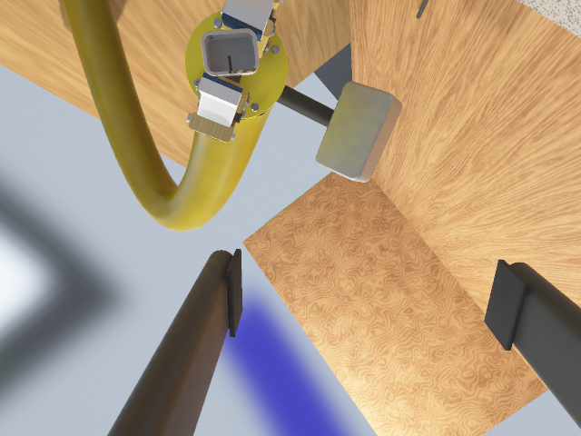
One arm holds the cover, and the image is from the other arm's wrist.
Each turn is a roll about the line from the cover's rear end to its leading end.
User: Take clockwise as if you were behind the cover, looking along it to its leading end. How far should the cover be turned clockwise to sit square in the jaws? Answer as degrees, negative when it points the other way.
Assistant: -27.4
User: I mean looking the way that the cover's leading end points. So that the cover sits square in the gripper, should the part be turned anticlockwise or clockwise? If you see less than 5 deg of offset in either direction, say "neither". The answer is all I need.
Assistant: anticlockwise
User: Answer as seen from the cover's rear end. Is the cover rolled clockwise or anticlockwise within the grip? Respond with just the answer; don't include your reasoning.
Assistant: clockwise
